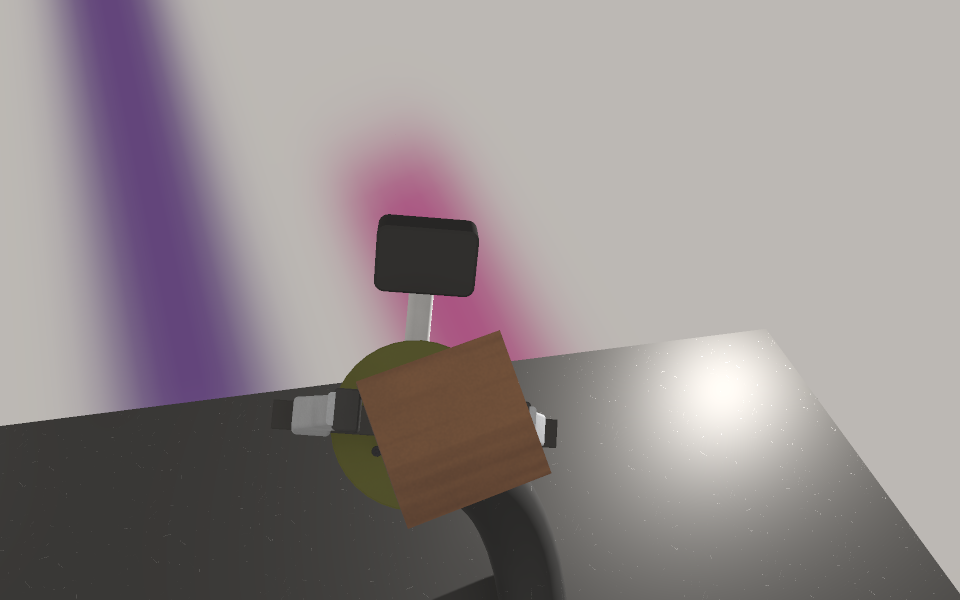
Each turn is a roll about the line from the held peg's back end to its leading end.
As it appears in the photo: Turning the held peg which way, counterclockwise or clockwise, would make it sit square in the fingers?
Clockwise

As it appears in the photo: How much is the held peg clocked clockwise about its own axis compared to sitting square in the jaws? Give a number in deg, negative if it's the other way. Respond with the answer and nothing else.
-24
